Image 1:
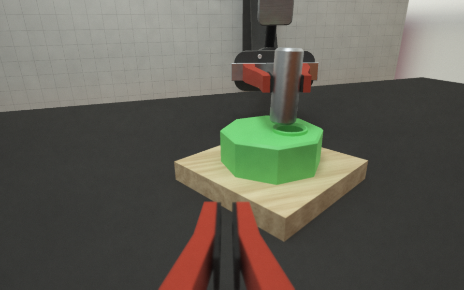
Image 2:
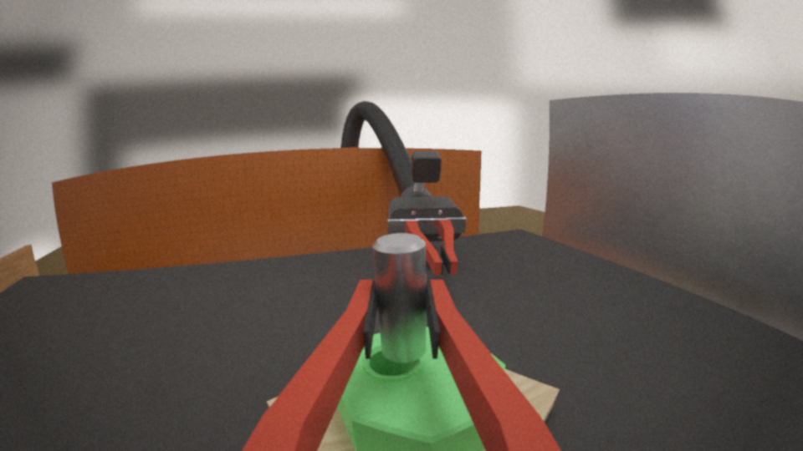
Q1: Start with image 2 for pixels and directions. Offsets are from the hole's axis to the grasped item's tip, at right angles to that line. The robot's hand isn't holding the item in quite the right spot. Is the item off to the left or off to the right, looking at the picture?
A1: It's off to the right.
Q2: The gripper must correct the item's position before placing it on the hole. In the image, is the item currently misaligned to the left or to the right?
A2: To the right
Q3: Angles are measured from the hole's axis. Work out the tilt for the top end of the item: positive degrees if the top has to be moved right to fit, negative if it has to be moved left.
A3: +2°
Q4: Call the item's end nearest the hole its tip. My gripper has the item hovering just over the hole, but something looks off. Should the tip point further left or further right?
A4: Further left.
